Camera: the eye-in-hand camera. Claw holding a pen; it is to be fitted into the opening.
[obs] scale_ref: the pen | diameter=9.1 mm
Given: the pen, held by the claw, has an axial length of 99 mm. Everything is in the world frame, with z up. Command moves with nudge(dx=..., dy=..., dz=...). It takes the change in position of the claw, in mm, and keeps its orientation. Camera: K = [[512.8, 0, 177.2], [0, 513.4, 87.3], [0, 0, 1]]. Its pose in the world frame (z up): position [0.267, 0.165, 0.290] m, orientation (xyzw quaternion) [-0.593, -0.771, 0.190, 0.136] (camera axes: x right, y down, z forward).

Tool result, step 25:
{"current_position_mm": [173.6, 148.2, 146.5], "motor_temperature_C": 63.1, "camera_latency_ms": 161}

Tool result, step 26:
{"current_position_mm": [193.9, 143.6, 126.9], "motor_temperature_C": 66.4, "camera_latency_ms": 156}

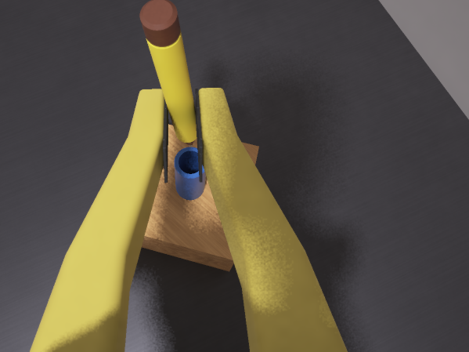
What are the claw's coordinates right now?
[193.9, 143.6, 126.9]

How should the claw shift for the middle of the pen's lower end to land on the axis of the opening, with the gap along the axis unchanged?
nudge(dx=1.2, dy=0.3, dz=0.0)

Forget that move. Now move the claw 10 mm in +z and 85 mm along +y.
nudge(dx=0.0, dy=85.0, dz=10.0)

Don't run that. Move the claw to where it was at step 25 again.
nudge(dx=-20.3, dy=4.6, dz=19.6)
